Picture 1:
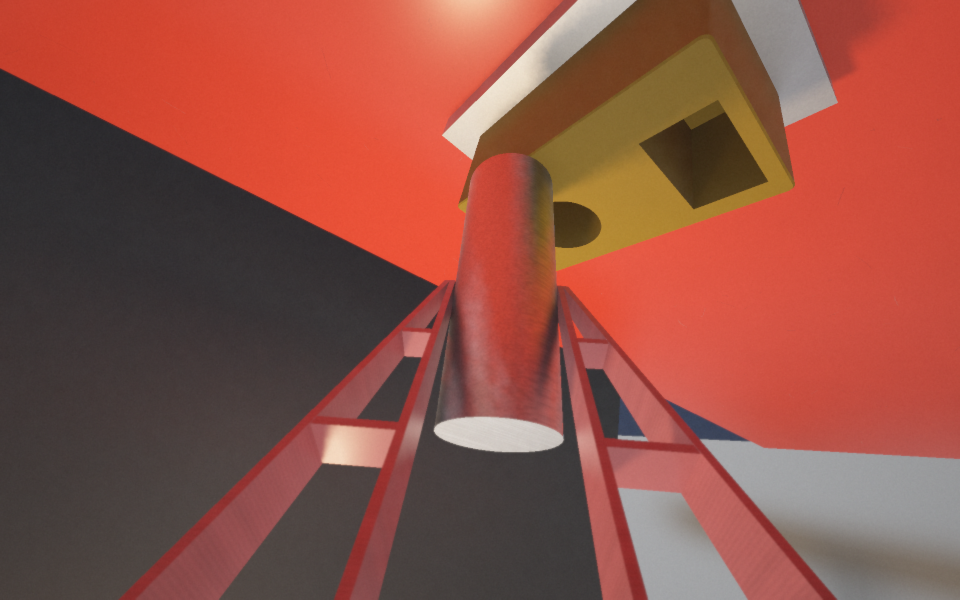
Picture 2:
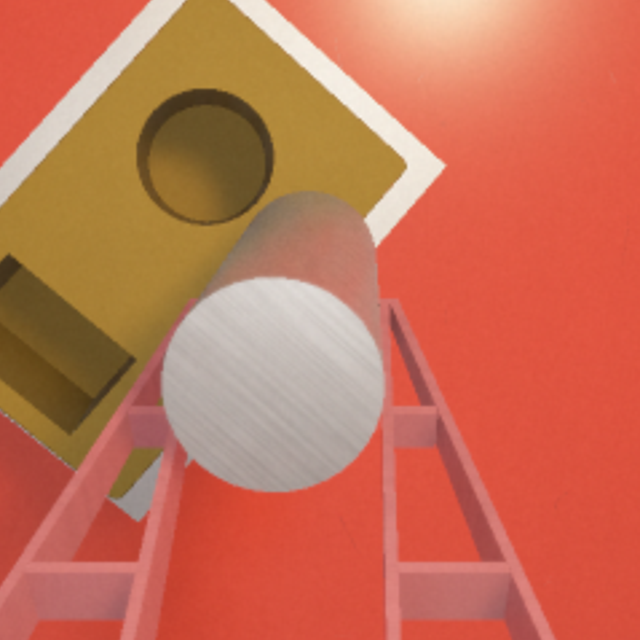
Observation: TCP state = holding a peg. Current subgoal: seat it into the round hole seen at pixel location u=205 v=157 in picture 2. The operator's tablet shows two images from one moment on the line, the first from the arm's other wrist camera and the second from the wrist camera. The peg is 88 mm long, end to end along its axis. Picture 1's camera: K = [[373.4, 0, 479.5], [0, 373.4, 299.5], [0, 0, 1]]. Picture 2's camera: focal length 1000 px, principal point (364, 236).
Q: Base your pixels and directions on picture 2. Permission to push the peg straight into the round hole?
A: Not yet. Swing the peg's tail end 8° to the right and 8° toward the top of the picture, pivoting on its tip. Shift the peg 22.4 mm to the left and 22.3 mm toward the top of the picture. Then push it straight in.
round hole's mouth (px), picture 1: (563, 226)
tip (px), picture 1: (510, 189)
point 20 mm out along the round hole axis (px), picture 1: (556, 266)
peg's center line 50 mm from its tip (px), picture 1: (504, 302)
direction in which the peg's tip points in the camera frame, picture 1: [0.08, -0.83, 0.56]
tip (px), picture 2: (308, 258)
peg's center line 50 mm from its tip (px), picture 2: (292, 315)
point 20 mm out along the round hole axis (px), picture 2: (204, 153)
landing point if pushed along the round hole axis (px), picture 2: (306, 257)
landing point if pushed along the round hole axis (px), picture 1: (513, 179)
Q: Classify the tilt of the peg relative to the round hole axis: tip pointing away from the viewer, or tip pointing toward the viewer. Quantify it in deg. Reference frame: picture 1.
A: away, 8°
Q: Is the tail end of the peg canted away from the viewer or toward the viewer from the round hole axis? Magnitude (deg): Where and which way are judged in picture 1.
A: toward, 8°
